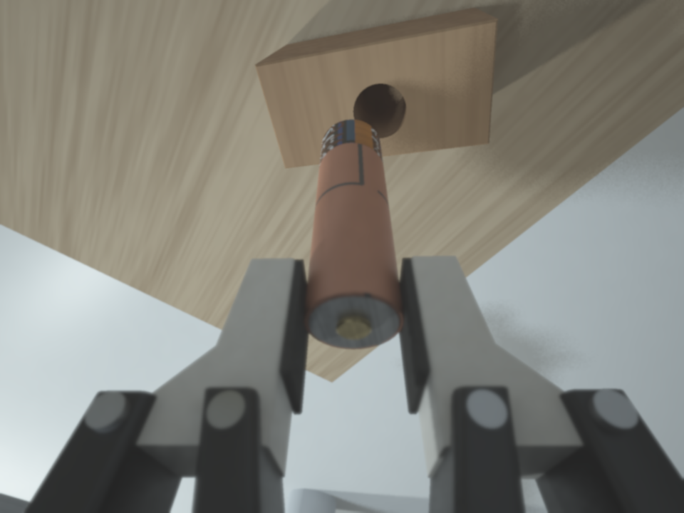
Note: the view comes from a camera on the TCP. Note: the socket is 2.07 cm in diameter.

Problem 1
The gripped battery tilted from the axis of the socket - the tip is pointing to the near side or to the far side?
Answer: near side
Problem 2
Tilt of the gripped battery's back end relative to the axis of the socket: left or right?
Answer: right
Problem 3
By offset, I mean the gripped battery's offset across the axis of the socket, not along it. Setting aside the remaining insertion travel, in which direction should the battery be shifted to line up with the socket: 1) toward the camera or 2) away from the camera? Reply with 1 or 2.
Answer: 1
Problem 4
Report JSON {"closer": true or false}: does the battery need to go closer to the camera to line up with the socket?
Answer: {"closer": true}
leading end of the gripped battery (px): (351, 147)
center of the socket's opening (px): (379, 112)
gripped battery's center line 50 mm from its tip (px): (352, 264)
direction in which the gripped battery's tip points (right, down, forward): [0.01, -0.71, 0.70]
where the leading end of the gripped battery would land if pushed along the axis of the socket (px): (361, 111)
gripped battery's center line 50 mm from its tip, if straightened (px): (324, 242)
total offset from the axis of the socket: 7.2 mm
